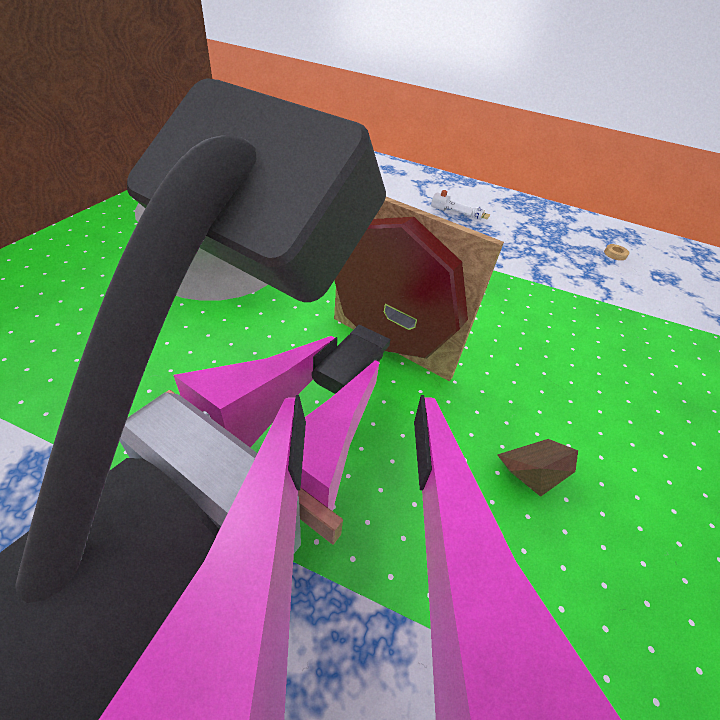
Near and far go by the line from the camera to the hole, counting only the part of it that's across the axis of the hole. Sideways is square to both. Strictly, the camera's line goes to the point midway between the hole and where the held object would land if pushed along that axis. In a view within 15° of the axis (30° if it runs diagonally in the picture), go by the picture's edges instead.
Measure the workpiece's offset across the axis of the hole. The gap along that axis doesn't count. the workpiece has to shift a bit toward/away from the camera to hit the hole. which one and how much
toward, 2 mm
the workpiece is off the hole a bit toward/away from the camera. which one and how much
away, 2 mm
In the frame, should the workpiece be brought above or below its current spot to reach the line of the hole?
Below
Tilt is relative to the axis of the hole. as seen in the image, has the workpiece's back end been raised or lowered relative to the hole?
it's been lowered.
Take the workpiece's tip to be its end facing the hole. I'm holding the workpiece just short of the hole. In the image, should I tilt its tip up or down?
Down
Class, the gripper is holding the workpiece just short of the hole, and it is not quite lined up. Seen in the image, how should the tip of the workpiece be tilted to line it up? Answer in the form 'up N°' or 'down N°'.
down 2.9°
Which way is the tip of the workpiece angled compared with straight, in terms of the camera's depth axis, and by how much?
Away from the camera, 1.7°
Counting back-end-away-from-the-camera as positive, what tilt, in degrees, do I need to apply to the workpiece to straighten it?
1.7 degrees
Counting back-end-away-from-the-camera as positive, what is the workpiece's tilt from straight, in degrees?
-1.7 degrees
